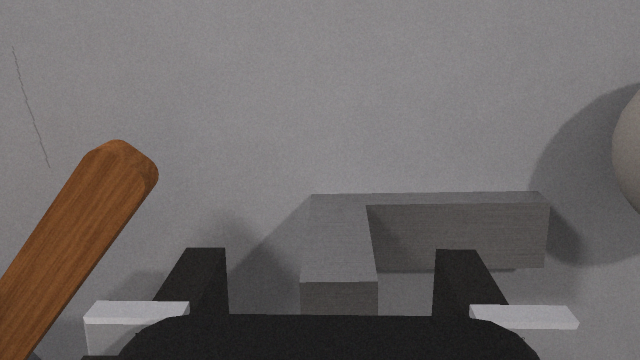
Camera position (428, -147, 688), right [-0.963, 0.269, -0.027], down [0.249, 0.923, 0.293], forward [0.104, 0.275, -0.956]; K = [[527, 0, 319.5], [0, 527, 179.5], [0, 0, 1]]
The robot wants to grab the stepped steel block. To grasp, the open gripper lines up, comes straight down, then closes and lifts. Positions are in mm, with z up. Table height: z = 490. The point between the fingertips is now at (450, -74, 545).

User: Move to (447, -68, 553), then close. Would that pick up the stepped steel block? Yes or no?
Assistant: Yes

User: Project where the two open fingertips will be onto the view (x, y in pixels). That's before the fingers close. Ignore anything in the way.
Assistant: (236, 311) and (450, 313)

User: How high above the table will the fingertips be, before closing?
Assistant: 63 mm

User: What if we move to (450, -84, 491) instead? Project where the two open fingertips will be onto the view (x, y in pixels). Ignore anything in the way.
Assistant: (246, 195) and (403, 196)

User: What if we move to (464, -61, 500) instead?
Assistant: (227, 264) and (384, 265)

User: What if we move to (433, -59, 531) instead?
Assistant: (297, 290) and (485, 291)

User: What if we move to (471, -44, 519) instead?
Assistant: (212, 332) and (379, 334)
